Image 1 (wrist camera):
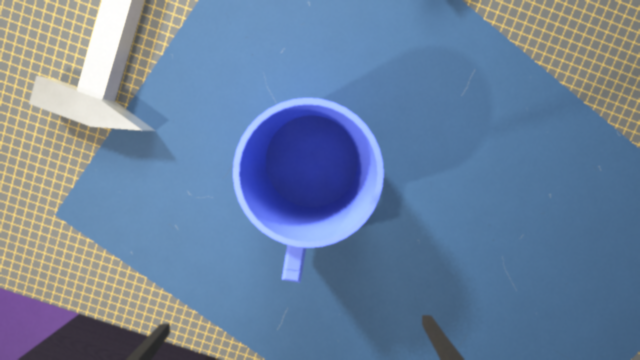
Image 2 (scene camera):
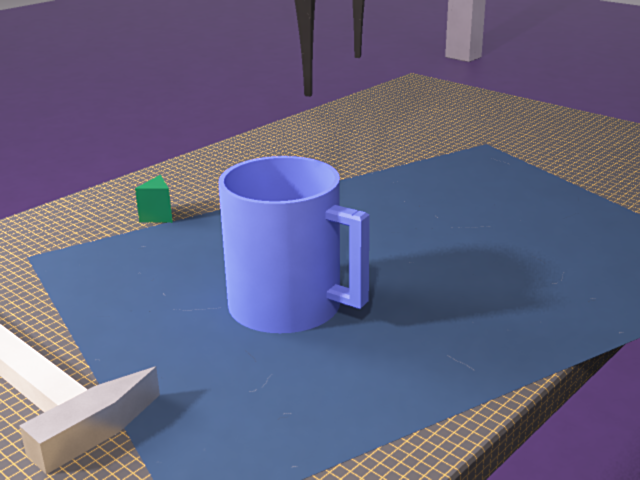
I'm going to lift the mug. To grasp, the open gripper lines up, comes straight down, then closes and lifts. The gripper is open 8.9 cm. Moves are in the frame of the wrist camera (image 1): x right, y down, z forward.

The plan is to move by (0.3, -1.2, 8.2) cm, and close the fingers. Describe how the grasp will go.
A finger catches its edge, and pushes it aside.

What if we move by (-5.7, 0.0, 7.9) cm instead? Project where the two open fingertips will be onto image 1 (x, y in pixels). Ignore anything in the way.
(132, 269) and (284, 264)

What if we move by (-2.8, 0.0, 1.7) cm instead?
(119, 309) and (340, 302)

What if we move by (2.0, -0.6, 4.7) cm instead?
(252, 274) and (433, 268)

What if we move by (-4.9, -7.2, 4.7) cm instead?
(112, 139) and (293, 133)
